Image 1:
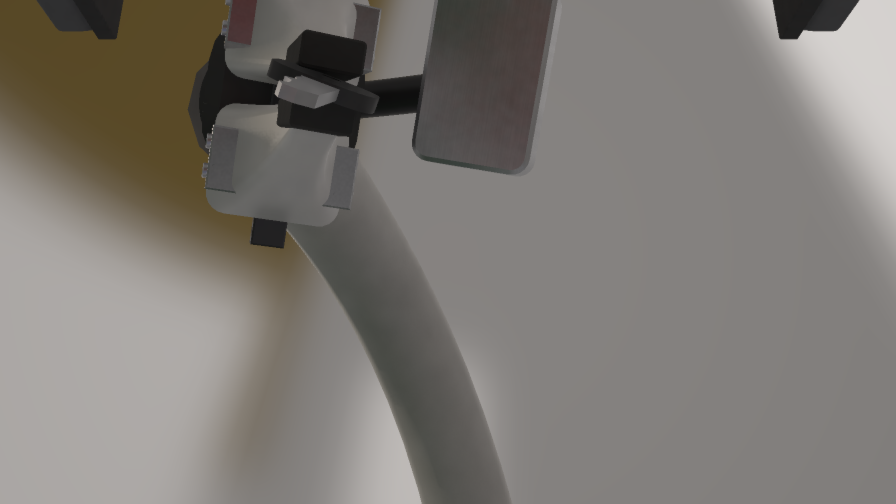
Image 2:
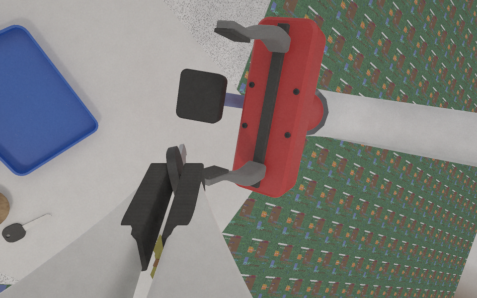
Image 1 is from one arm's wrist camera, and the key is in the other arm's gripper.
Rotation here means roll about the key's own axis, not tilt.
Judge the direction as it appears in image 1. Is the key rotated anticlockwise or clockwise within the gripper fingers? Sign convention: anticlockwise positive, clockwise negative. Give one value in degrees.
-11

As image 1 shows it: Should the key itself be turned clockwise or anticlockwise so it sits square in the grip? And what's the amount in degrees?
Anticlockwise, 11°

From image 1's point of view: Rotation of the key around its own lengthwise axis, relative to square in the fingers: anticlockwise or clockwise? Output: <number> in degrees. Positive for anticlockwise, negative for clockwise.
-11

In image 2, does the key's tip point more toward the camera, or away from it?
Away

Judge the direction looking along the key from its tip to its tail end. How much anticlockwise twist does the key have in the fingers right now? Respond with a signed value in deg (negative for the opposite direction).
-11
